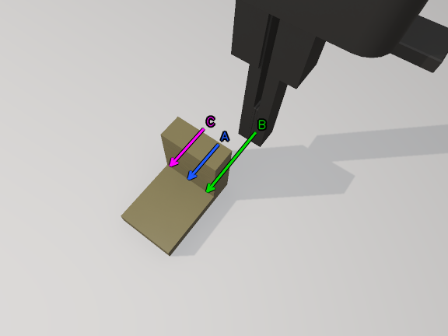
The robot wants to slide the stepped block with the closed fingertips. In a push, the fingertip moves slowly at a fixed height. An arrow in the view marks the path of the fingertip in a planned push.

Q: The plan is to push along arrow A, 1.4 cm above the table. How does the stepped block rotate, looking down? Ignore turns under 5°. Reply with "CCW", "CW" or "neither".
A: neither
